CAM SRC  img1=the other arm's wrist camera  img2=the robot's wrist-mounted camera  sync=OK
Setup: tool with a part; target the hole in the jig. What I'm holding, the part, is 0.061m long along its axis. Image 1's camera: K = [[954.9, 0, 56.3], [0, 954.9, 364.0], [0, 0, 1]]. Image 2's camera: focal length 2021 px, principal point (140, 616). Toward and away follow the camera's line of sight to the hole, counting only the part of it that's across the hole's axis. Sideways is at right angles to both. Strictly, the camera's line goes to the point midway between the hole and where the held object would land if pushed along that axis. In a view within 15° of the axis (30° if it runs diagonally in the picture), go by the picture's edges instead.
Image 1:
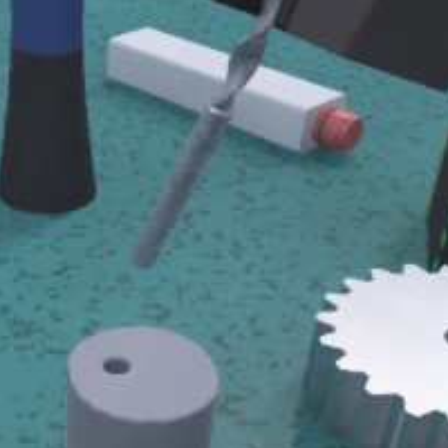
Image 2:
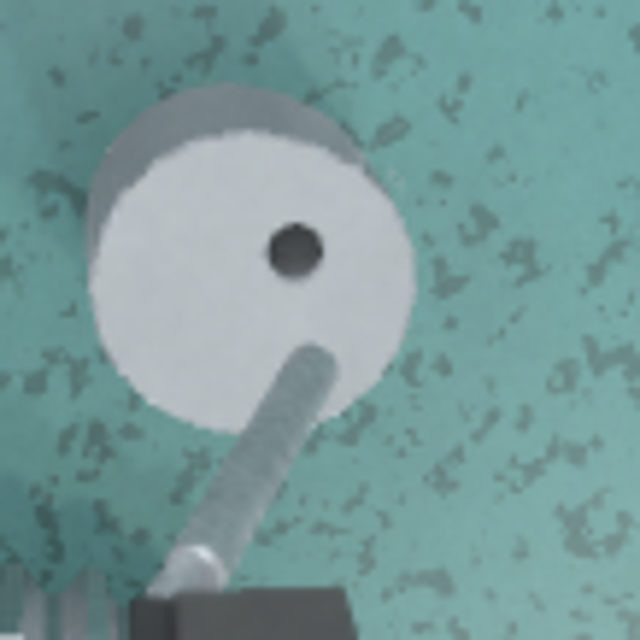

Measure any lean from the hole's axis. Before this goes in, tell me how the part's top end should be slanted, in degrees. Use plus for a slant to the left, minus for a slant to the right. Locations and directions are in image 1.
+17°
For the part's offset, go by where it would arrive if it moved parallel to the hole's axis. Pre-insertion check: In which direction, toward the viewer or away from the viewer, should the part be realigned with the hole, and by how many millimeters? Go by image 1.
Toward the viewer, 0.9 mm
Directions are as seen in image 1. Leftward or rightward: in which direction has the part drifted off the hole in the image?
Rightward
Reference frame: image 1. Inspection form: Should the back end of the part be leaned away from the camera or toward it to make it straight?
The back end should be leaned 13° away from the camera.
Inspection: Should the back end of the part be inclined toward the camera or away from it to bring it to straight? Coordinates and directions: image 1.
The back end should be inclined 13° away from the camera.
